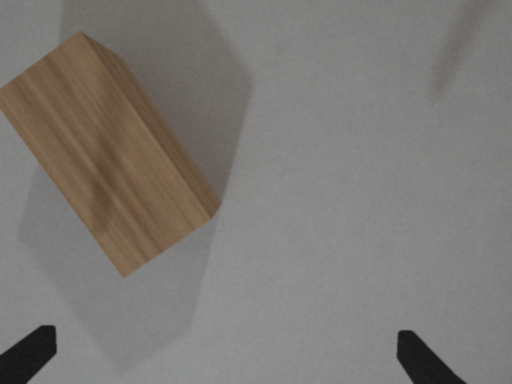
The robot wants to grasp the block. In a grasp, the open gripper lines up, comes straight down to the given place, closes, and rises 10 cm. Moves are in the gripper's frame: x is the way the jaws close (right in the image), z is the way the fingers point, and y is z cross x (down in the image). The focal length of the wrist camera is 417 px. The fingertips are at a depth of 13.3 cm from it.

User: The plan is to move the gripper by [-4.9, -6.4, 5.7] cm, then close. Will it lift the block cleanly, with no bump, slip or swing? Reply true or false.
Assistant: true
